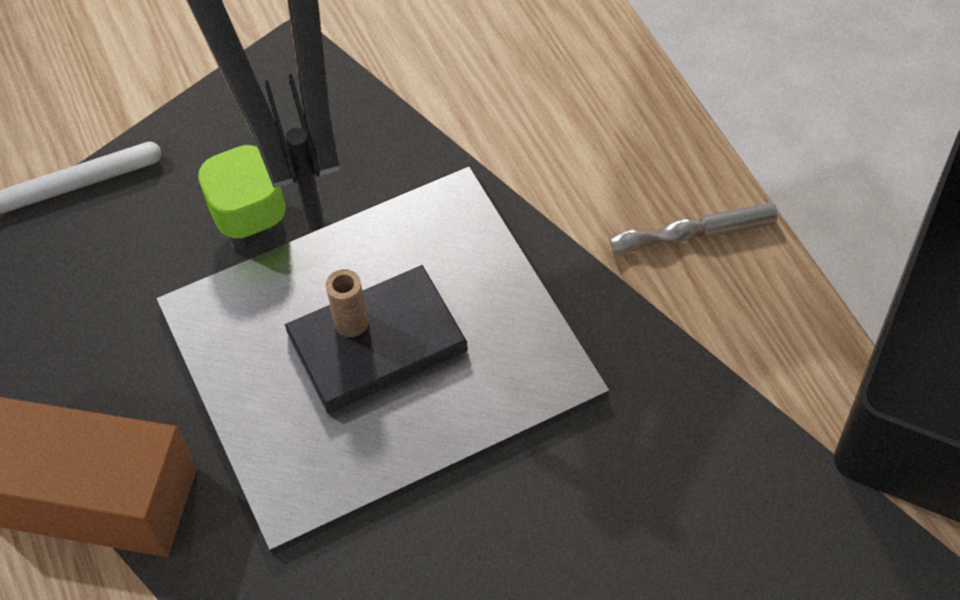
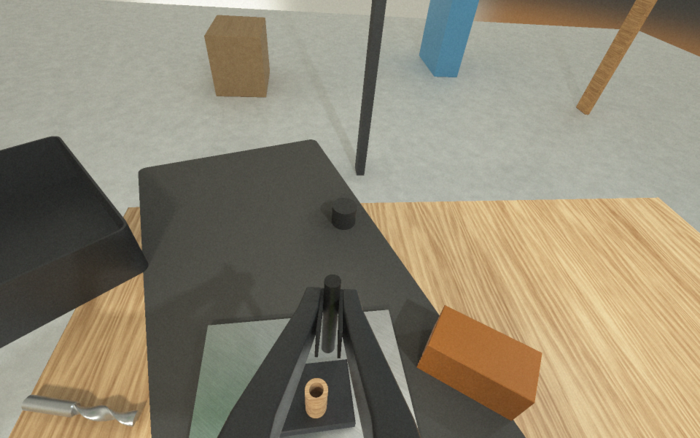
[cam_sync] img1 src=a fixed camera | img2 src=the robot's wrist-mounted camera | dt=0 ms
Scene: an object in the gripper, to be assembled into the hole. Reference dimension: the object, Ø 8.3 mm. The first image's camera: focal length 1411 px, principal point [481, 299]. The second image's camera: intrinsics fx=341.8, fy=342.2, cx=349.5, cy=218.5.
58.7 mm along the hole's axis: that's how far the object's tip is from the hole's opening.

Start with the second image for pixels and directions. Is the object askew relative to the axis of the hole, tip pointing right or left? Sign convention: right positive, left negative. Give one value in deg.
0
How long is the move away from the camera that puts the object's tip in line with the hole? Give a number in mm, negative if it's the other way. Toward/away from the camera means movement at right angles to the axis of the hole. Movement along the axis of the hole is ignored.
-4.0
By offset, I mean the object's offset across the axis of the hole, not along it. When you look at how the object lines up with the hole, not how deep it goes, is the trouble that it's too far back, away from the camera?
Yes
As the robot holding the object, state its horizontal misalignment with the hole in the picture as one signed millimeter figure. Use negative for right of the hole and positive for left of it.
-6.4 mm
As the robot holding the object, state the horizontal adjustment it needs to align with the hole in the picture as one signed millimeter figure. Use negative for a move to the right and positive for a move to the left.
+6.4 mm
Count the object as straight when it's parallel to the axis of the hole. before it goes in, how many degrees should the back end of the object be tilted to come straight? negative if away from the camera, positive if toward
+3°
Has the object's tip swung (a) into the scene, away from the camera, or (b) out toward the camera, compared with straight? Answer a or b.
b
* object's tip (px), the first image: [315, 222]
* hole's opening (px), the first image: [343, 283]
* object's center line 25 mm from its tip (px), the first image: [308, 190]
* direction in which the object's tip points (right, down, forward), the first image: [0.02, 0.48, 0.88]
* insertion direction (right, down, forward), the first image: [0.03, 0.53, 0.85]
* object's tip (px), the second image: [328, 346]
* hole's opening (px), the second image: [316, 389]
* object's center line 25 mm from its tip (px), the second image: [329, 324]
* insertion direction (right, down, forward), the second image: [-0.07, 0.72, 0.69]
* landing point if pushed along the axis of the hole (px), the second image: [325, 384]
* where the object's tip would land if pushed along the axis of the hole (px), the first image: [332, 294]
